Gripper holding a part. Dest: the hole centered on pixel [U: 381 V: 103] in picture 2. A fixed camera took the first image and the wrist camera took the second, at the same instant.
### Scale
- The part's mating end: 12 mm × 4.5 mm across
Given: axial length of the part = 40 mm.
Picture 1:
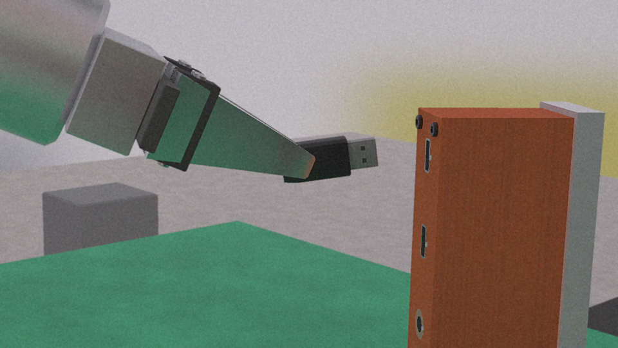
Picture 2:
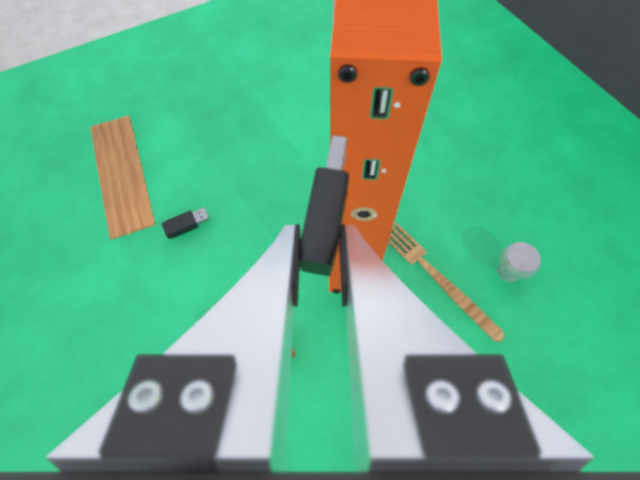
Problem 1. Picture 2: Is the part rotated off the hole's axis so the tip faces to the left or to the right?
right
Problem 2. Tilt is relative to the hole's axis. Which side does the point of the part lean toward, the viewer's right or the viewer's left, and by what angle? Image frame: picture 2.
The viewer's right, 7°
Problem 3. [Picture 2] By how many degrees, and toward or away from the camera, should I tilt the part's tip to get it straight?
9 degrees, away from the camera.
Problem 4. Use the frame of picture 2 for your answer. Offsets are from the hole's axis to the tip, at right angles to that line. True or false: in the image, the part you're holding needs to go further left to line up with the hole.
False
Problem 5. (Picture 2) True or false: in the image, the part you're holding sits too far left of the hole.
True
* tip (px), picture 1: (376, 151)
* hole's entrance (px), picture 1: (427, 155)
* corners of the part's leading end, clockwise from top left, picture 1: (374, 136), (375, 138), (378, 166), (377, 164)
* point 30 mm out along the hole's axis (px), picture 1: (356, 155)
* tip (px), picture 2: (339, 146)
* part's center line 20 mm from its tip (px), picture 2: (328, 203)
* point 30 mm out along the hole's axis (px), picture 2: (379, 177)
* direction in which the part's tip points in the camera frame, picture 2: [0.19, -0.94, 0.30]
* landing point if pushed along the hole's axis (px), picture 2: (342, 103)
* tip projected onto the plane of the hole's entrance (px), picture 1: (418, 151)
